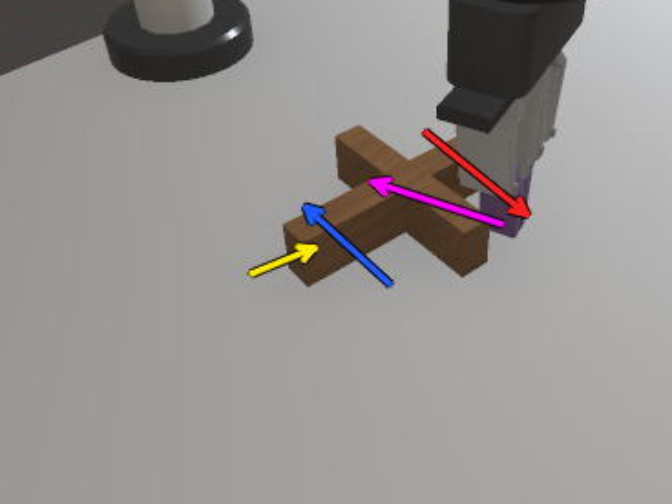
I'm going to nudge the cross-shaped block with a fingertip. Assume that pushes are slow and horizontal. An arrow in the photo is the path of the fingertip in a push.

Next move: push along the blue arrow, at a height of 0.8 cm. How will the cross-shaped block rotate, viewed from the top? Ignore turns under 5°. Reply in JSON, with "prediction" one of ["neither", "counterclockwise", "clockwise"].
{"prediction": "clockwise"}
